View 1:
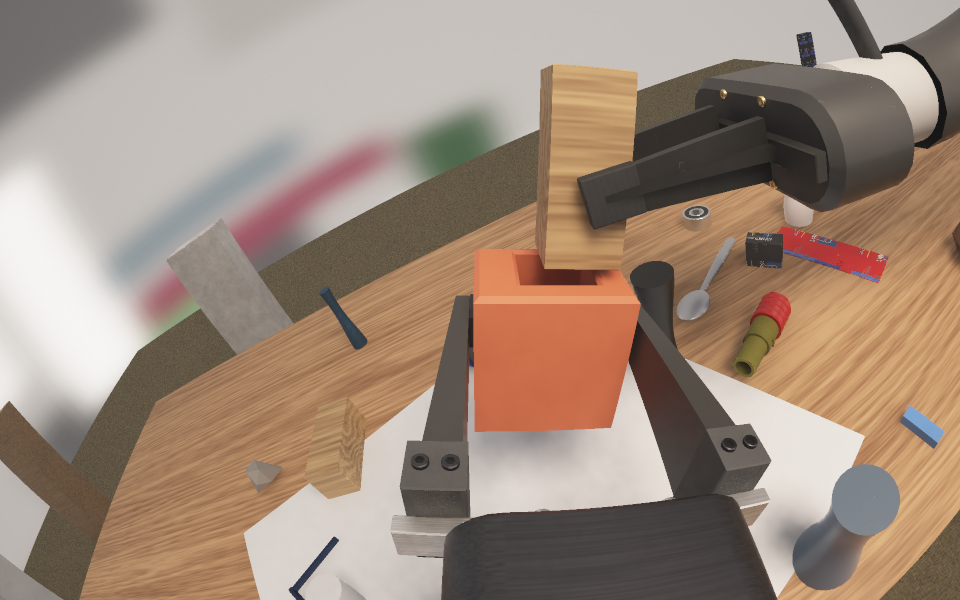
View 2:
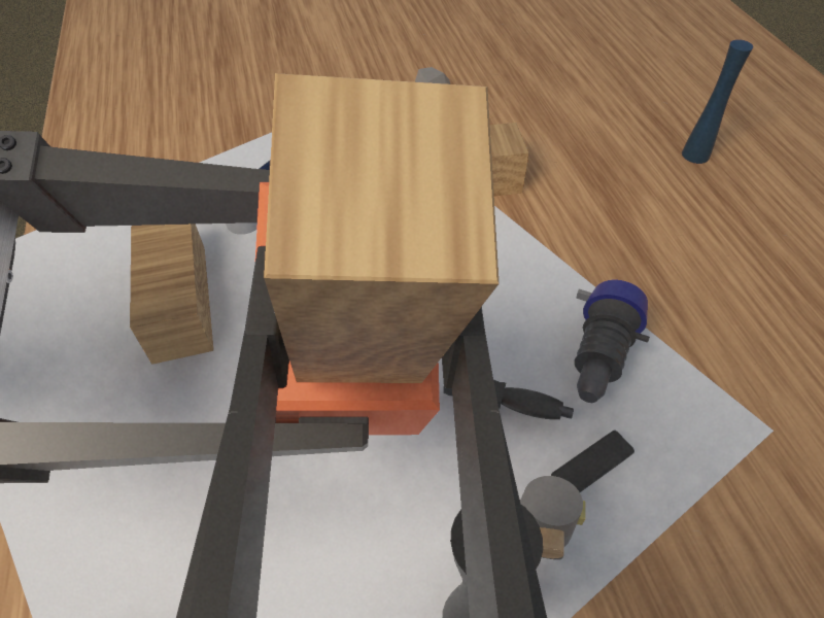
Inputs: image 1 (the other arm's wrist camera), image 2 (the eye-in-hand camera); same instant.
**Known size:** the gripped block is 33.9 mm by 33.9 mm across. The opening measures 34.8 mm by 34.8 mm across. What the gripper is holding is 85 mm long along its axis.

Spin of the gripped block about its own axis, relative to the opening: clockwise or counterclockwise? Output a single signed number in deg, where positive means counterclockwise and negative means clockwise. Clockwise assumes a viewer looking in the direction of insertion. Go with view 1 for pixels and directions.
0

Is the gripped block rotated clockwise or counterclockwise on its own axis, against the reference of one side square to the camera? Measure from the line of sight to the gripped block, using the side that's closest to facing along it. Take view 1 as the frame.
counterclockwise

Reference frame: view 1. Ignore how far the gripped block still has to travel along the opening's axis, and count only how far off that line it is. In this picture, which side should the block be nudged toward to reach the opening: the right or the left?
It should be nudged toward the left.

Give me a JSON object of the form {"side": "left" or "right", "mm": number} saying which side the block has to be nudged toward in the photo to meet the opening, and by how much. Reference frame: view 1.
{"side": "left", "mm": 9.2}

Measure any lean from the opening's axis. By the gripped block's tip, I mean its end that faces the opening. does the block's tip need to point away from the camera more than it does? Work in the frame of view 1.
yes

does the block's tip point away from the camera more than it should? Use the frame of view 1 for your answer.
no

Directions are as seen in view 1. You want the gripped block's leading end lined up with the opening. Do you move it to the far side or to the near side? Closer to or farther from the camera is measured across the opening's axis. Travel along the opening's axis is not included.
near side

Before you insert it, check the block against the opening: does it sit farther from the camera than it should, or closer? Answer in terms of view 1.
Farther
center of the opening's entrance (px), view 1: (554, 266)
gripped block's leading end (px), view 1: (575, 256)
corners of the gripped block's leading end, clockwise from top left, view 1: (535, 243), (600, 245), (618, 270), (545, 269)
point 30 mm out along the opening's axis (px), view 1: (559, 204)
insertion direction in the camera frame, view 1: [0.00, 0.87, 0.49]
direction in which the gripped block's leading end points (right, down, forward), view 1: [0.00, 0.89, 0.45]
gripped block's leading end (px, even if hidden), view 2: (360, 322)
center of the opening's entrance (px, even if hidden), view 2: (359, 296)
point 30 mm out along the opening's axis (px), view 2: (357, 258)
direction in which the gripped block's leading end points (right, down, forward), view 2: [-0.12, 0.29, 0.95]
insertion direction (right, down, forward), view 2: [-0.07, 0.29, 0.96]
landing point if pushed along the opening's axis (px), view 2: (360, 327)
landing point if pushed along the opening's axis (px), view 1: (574, 266)

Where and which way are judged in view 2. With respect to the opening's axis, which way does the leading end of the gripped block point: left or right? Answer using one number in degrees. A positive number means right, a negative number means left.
-3

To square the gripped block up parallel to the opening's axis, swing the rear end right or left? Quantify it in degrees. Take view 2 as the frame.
left, 3°
